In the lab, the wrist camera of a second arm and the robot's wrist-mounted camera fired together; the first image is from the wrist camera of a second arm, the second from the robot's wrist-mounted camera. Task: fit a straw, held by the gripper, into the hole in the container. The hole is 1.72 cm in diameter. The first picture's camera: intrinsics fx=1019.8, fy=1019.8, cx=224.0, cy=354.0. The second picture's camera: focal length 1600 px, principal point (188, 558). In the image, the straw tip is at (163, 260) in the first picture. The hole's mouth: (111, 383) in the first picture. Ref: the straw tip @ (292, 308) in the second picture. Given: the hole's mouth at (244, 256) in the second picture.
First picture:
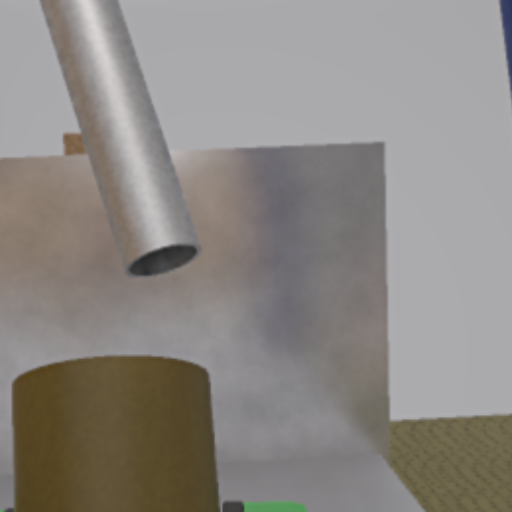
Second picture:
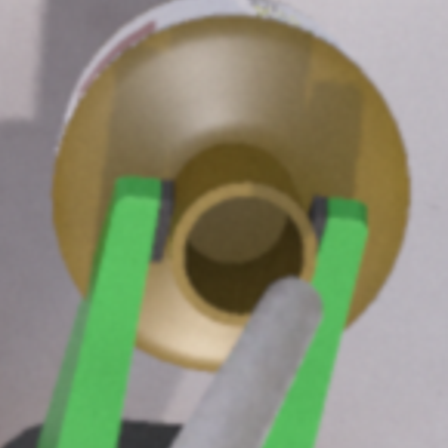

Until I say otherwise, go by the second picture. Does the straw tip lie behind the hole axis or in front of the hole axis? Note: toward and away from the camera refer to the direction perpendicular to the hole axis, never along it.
Behind
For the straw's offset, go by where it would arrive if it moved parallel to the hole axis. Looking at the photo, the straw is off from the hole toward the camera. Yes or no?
No
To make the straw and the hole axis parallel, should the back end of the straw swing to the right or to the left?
Right
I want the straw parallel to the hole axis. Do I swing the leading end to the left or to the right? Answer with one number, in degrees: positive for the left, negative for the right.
13
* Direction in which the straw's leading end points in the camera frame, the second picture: [0.21, -0.42, 0.88]
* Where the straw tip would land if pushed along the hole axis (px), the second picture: (285, 285)
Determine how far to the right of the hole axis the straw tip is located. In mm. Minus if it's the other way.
4.6
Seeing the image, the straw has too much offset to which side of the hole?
The right
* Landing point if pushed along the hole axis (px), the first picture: (170, 369)
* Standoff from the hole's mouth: 11.9 mm
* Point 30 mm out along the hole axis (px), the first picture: (98, 127)
